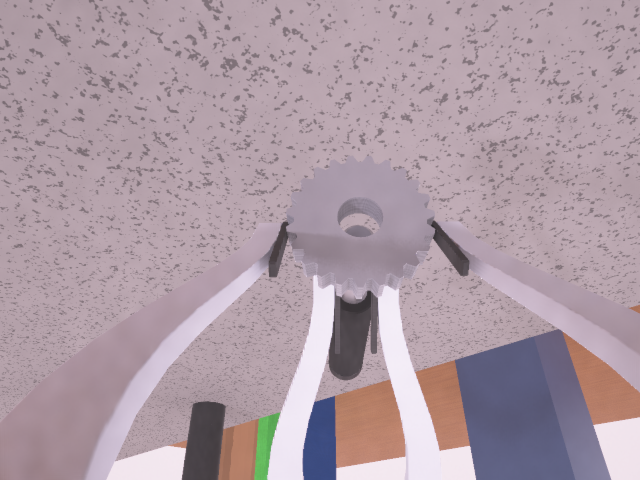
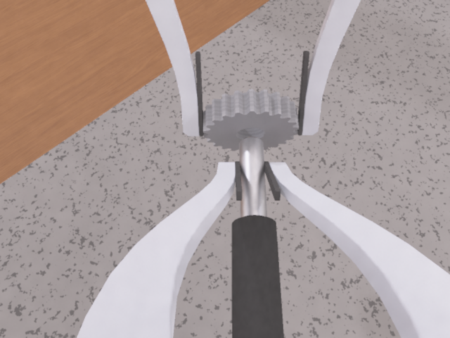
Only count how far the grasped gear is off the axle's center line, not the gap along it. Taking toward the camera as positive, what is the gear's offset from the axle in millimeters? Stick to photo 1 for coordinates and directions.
0.7 mm
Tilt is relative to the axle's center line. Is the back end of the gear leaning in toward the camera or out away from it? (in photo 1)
toward
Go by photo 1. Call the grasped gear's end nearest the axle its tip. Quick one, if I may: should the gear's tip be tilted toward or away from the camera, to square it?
Toward
